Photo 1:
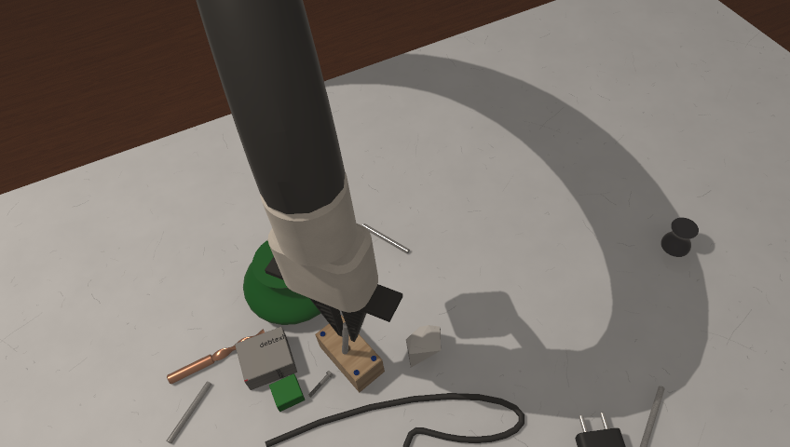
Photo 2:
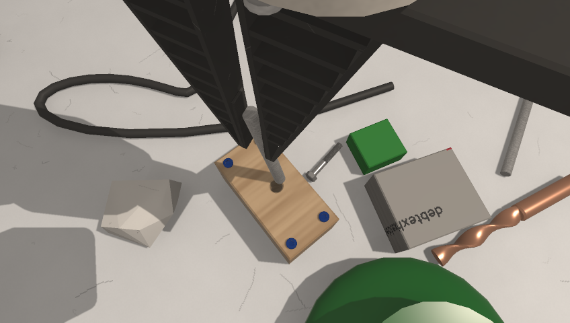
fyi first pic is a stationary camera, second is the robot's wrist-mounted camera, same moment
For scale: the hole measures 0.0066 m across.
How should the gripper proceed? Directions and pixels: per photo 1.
Tilt the held item's tail end 7° to the left and 6° away from the viewer, pivoting on its tip. Shift the held item 2.9 mm to the right and 2.9 mm away from the viewer. Then guide it straight in.
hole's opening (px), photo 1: (347, 348)
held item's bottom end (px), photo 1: (345, 351)
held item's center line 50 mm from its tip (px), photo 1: (345, 330)
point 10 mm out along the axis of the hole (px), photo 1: (345, 343)
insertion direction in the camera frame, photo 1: [0.06, 0.59, 0.81]
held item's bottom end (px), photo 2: (279, 178)
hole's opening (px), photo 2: (276, 186)
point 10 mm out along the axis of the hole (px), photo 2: (275, 180)
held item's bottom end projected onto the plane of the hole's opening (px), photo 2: (279, 179)
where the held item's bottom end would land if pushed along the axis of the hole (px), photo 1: (345, 351)
